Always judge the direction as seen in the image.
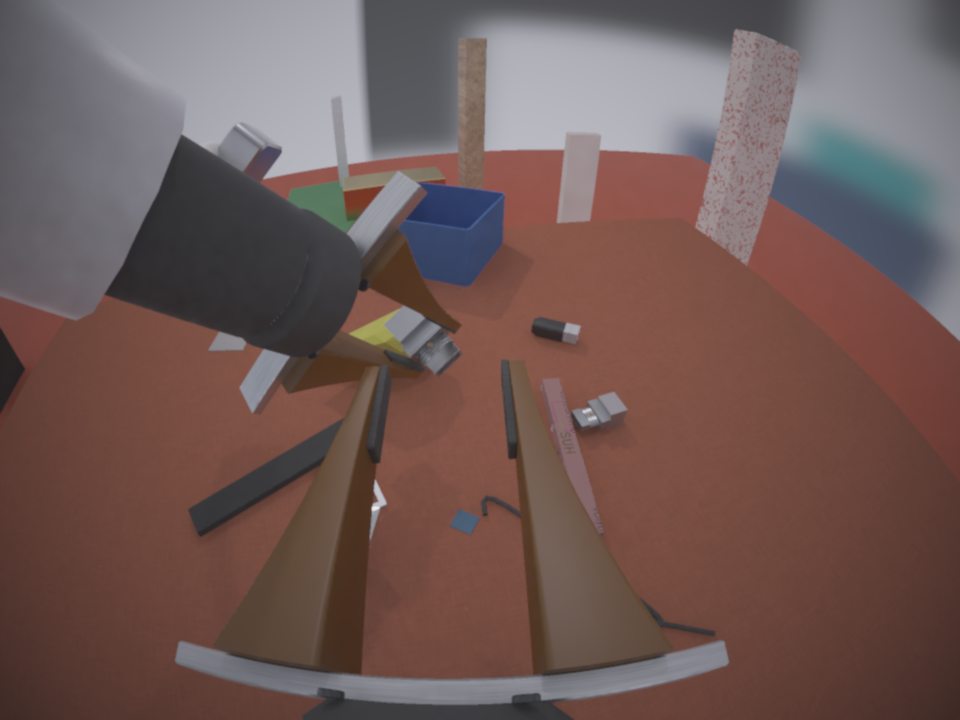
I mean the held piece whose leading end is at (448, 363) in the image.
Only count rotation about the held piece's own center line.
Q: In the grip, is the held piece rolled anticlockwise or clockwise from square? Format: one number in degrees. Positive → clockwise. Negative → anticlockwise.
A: +13
